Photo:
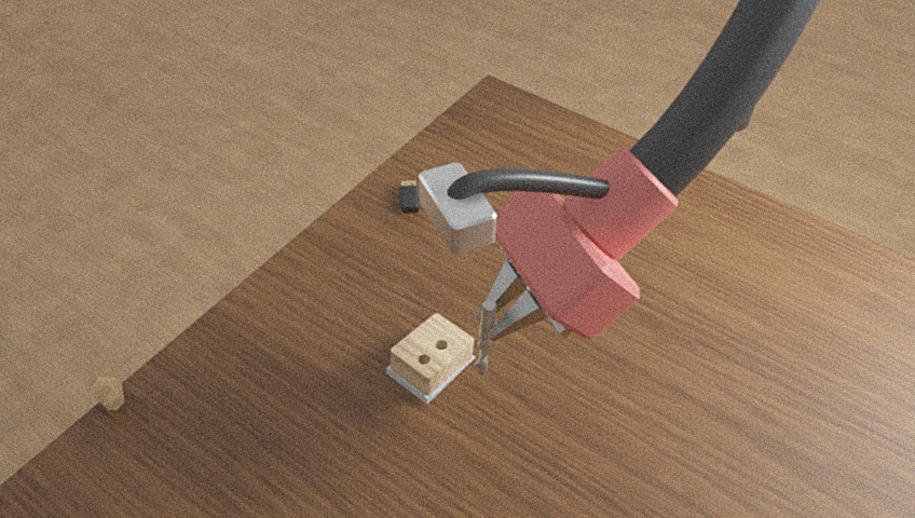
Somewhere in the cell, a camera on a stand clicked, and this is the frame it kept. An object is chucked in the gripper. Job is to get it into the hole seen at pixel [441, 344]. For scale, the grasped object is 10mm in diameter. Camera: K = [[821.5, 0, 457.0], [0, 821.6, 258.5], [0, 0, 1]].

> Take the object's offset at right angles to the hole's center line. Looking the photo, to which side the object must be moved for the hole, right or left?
Left
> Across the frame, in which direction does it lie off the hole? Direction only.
right
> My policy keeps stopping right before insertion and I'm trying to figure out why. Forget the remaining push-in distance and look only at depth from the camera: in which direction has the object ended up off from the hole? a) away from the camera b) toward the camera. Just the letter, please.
b
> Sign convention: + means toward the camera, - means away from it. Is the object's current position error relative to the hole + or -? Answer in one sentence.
The error is +.
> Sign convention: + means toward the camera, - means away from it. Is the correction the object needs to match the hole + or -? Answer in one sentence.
The correction is -.
